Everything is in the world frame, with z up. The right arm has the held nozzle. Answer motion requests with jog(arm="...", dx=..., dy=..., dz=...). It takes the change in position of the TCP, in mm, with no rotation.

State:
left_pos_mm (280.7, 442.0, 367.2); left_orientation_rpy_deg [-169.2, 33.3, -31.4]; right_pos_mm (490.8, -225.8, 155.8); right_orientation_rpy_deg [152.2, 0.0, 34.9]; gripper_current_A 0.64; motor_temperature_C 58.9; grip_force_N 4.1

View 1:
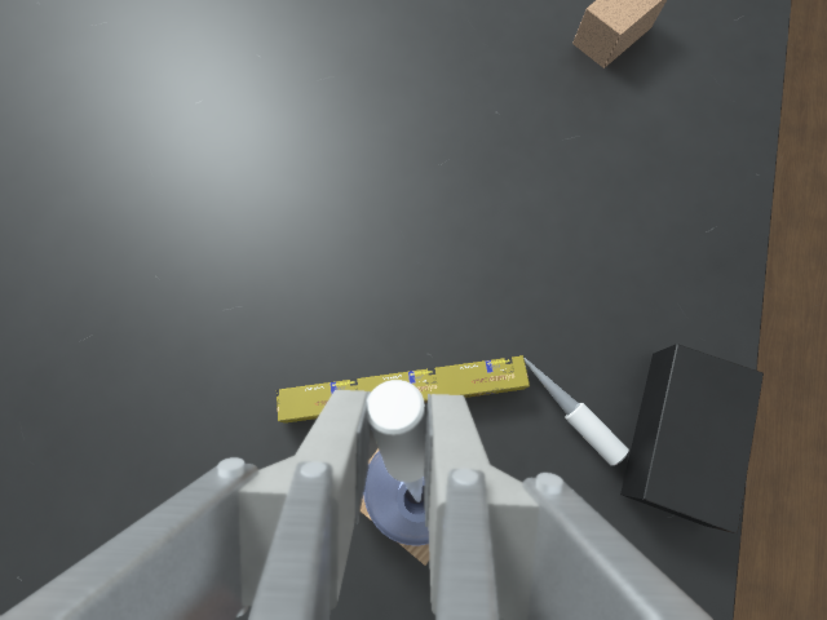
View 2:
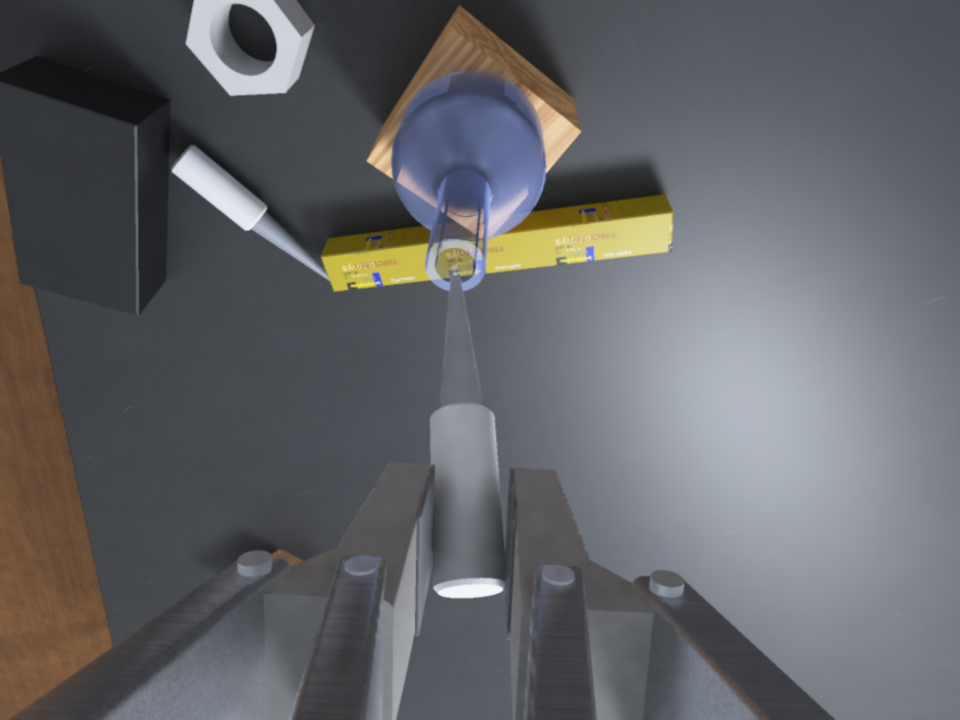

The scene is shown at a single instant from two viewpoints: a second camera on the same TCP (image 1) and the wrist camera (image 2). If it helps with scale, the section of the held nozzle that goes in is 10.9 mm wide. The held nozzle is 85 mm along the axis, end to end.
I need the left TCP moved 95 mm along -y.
jog(arm="left", dx=0.0, dy=-95.0, dz=0.0)
